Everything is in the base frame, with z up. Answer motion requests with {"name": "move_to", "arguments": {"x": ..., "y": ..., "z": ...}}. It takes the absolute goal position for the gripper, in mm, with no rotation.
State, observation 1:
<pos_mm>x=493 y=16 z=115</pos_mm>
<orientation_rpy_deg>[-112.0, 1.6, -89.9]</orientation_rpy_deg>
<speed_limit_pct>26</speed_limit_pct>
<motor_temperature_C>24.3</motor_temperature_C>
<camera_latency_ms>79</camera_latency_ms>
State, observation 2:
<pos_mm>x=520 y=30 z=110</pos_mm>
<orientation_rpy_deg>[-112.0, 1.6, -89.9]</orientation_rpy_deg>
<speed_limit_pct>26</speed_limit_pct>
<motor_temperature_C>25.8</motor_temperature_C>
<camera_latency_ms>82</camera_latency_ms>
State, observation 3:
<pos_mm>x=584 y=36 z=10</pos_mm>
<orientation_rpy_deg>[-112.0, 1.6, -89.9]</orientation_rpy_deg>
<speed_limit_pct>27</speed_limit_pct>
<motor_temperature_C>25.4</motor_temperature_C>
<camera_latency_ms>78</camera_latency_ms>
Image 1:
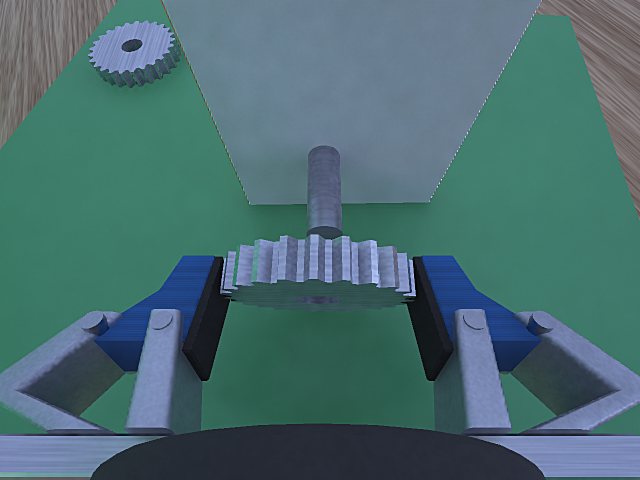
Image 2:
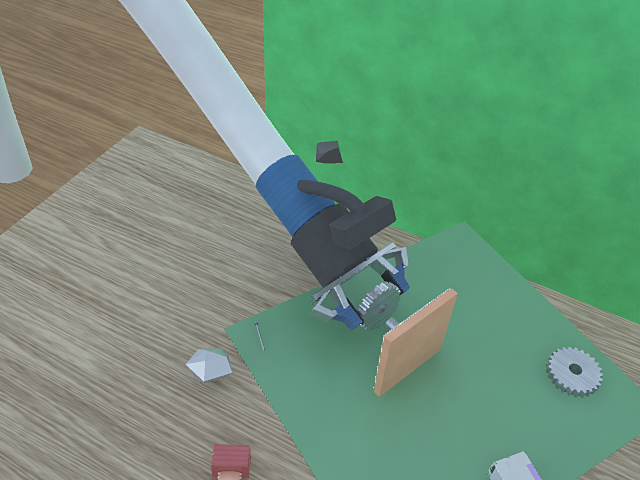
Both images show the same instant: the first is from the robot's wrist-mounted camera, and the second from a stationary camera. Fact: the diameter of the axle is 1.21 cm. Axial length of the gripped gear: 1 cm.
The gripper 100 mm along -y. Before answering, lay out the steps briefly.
Now at x=584 y=36 z=10
Move by x=0 y=-100 z=0
x: 584 + 0 = 584
y: 36 - 100 = -64
z: 10 + 0 = 10
Final answer: {"name": "move_to", "arguments": {"x": 584, "y": -64, "z": 10}}
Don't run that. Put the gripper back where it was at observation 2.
{"name": "move_to", "arguments": {"x": 520, "y": 30, "z": 110}}
